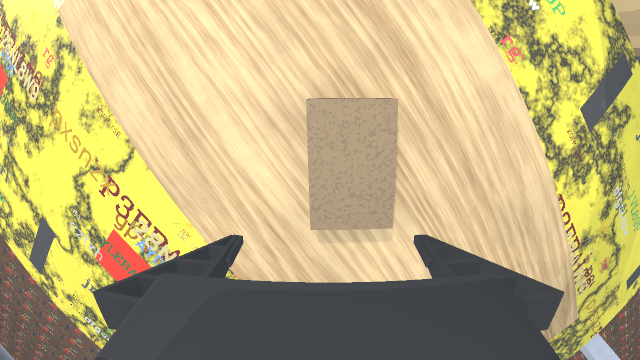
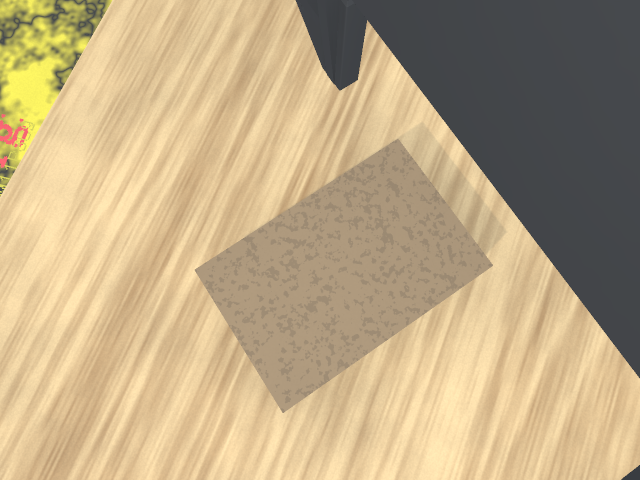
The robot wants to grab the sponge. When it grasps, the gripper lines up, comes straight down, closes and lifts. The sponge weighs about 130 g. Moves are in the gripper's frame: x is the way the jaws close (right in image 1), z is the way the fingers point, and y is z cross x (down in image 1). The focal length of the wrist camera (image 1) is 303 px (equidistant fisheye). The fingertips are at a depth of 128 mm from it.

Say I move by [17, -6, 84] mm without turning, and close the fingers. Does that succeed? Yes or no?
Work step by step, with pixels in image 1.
Open fingertips: [299, 174] and [406, 174]
Their height above the table: 35 mm
Way in: clear.
Between the pads: nothing. They close 8 mm short of it.
Answer: No
